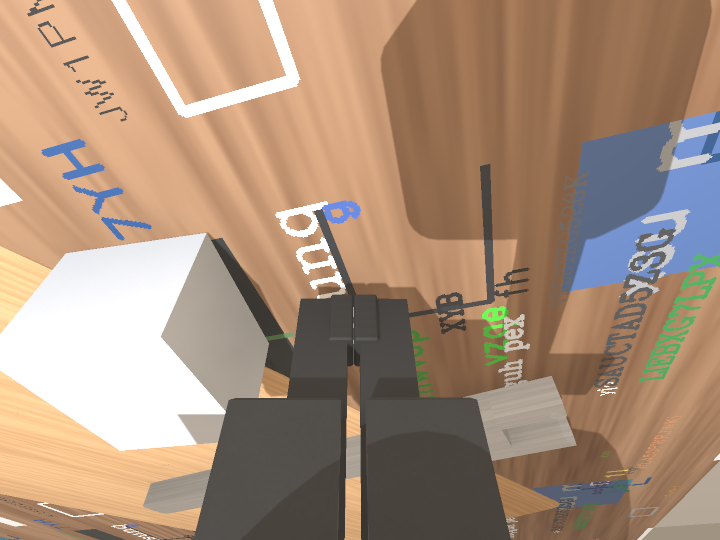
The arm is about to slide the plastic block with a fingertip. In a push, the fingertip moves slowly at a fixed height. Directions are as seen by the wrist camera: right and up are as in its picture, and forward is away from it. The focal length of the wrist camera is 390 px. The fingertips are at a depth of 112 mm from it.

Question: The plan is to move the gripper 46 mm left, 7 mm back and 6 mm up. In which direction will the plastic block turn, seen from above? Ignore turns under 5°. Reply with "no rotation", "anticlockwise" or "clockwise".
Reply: anticlockwise

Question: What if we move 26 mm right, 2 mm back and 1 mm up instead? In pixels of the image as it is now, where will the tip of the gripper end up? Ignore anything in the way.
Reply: (445, 306)
